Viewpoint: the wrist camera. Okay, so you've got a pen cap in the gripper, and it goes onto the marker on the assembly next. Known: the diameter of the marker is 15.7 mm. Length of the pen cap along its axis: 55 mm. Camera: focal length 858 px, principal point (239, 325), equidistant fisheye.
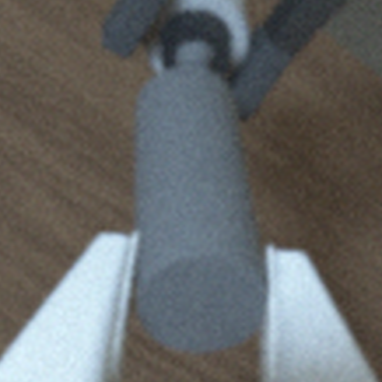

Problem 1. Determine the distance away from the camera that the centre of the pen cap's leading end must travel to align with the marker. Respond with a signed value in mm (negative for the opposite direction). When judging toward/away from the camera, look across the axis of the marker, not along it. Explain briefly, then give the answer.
Leading end at (185, 109), marker at (194, 70)
Gap along the axis ≈ 7.0 mm
Pushed straight on, it lands at (186, 92)
Its miss has a component of 22.2 px farther from the camera
Scale that way ≈ 4.37 px/mm
Offset = 22.2 / 4.37 = 5.1 mm
Answer: -5.1
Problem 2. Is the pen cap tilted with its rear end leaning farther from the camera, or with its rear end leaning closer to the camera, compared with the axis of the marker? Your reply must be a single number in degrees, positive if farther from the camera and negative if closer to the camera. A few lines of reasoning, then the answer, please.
If it were straight, the pen cap would be seen about 31° from end-on
It's seen about 31° from end-on
Its rear end leans 31 - 31 = 0°
Answer: 0
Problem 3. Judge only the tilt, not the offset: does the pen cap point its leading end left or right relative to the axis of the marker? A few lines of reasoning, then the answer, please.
Leading end at (185, 109)
50 mm back along its center line: (201, 285)
If it were straight, that would be at (179, 282)
The difference has a component of 22.0 px right
At about 6.74 px/mm, that's 22.0 / 6.74 = 3.3 mm
Its rear end leans asin(3.3 / 50) = 4° that way, so its leading end points left
Answer: Left
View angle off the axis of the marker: 28°
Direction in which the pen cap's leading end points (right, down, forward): [-0.10, -0.71, 0.69]
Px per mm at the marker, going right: 5.1
